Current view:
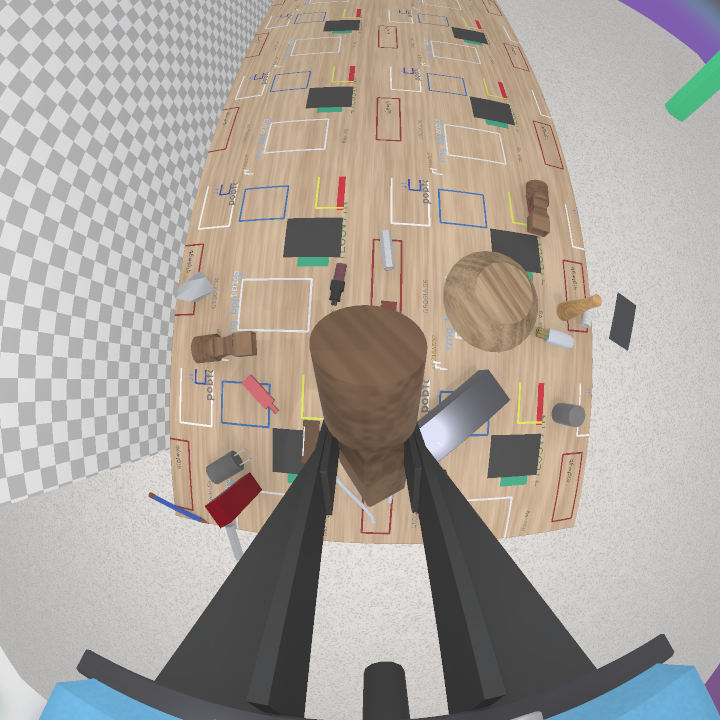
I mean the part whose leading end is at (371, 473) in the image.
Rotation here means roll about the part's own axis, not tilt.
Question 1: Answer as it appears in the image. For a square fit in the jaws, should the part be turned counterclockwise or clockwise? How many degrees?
29 degrees clockwise
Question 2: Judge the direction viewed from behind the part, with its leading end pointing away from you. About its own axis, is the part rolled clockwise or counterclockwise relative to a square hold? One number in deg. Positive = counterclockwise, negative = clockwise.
29
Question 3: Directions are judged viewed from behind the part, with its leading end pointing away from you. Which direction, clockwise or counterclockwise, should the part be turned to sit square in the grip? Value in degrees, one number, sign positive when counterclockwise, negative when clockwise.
-29
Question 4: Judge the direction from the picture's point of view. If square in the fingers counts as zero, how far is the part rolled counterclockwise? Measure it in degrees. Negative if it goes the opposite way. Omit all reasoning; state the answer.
29
